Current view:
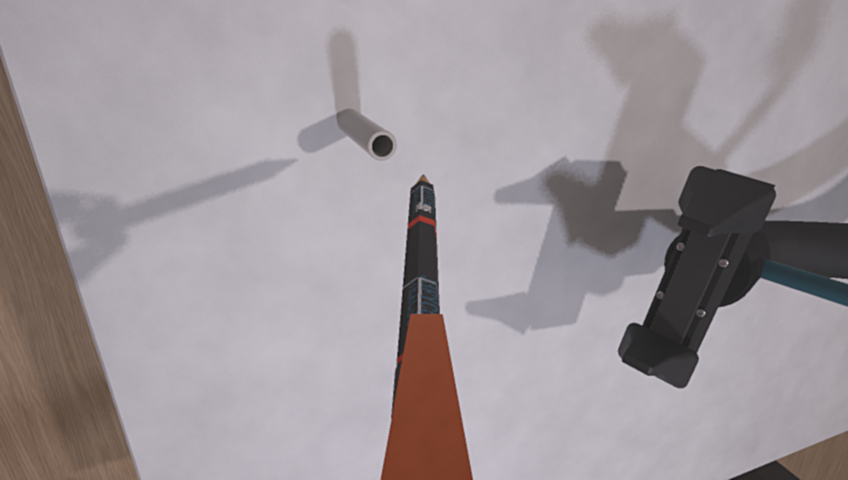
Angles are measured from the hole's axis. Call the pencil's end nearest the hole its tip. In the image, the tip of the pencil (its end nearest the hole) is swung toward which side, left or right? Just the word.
right
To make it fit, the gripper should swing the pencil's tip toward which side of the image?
Left
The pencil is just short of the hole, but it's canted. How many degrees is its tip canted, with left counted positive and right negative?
-21°
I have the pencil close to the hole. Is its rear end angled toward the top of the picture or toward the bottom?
Bottom
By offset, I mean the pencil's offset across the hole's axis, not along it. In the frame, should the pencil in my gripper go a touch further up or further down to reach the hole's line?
up
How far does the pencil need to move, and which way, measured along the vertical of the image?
5 mm toward the top
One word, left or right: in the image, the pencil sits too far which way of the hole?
right
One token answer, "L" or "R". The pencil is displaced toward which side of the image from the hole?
R
